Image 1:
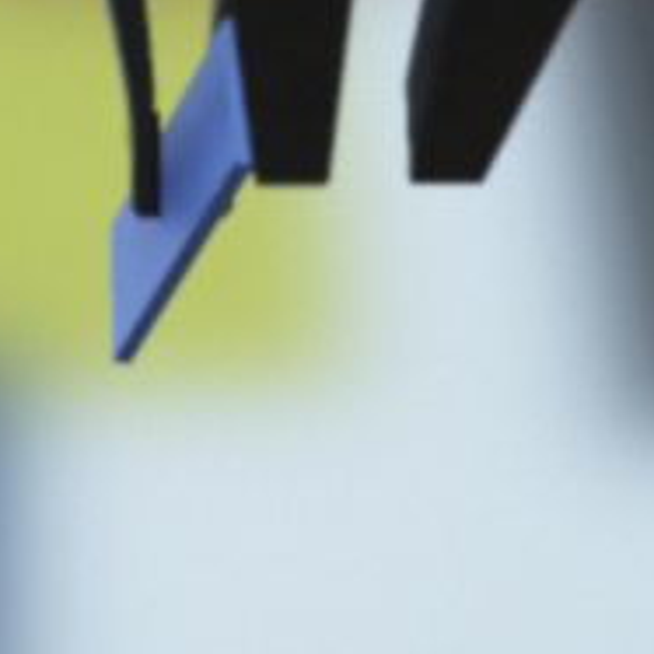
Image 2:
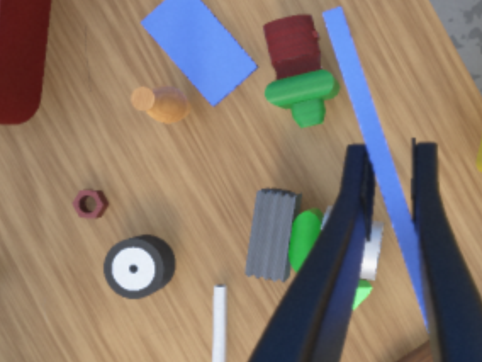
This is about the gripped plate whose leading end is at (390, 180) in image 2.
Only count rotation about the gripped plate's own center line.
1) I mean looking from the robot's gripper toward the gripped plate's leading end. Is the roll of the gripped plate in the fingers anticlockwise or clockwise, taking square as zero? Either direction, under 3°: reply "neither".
anticlockwise
